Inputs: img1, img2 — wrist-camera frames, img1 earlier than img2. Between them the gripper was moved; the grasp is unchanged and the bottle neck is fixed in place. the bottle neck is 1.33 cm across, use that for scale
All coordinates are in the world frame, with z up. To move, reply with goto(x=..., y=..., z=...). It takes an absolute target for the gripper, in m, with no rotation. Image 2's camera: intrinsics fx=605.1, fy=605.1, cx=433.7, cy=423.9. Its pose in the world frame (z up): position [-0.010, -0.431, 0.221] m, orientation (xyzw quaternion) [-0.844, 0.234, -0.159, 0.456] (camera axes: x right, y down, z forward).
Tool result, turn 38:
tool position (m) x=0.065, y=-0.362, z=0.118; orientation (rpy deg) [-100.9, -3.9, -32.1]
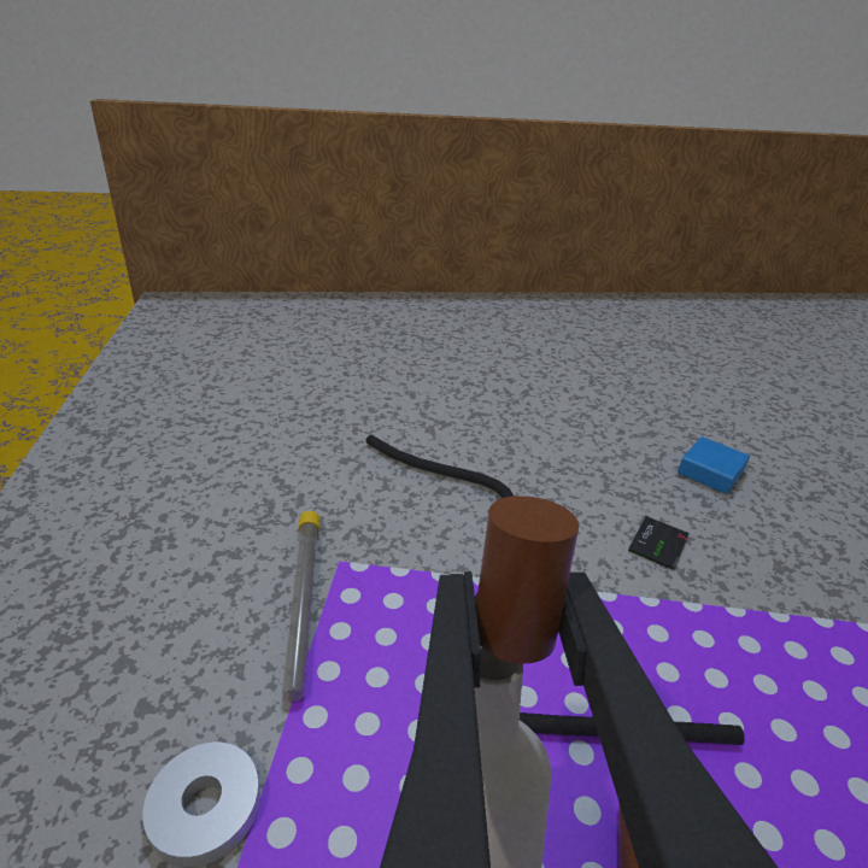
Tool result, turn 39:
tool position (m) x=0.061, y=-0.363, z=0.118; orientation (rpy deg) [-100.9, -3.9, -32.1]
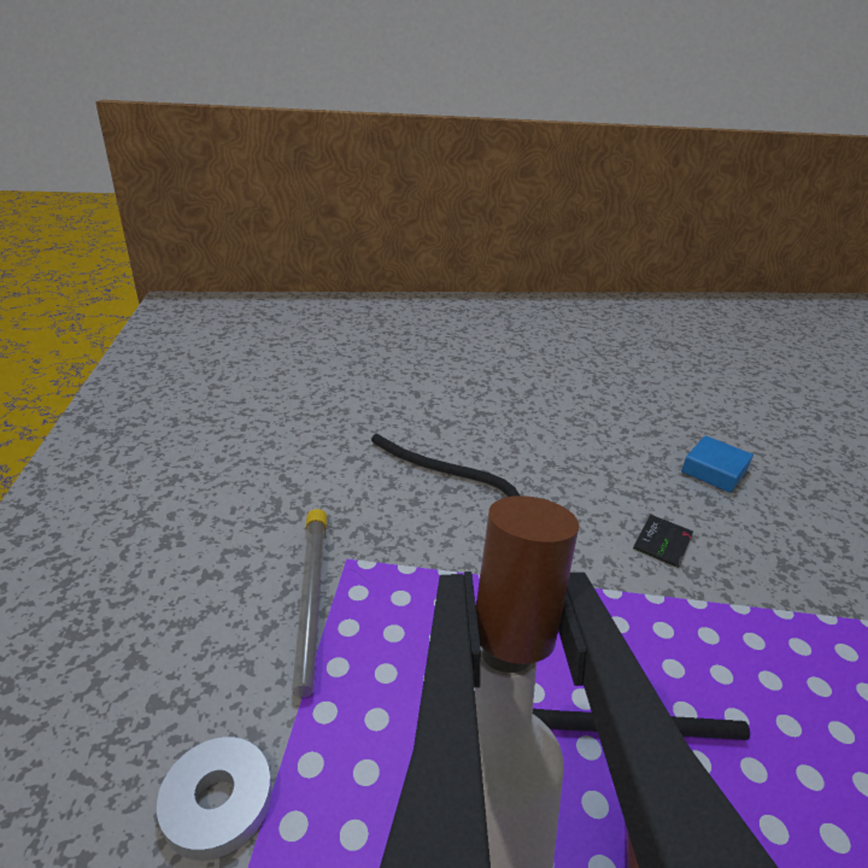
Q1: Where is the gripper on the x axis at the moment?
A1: 0.061 m
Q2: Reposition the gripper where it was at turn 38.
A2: goto(x=0.065, y=-0.362, z=0.118)
